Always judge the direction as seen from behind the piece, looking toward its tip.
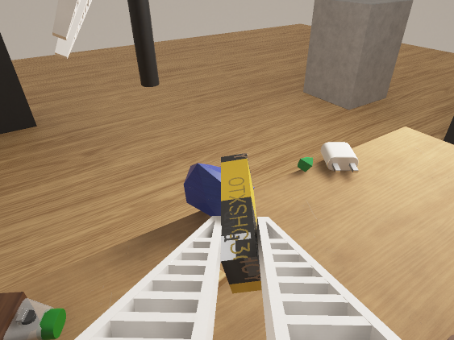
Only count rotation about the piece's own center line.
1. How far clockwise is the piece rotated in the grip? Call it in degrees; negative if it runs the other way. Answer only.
-10
